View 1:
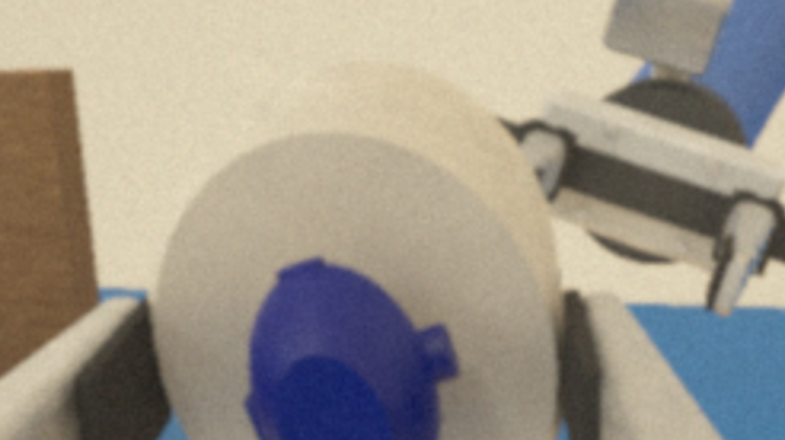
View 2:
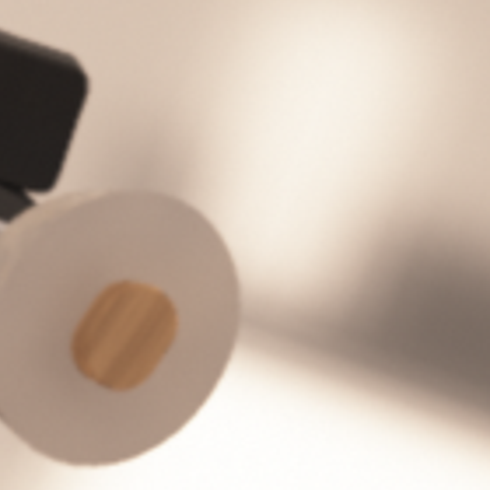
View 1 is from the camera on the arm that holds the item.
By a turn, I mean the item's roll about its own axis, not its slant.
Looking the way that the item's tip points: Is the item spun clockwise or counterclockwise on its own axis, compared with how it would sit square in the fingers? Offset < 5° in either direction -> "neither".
Counterclockwise
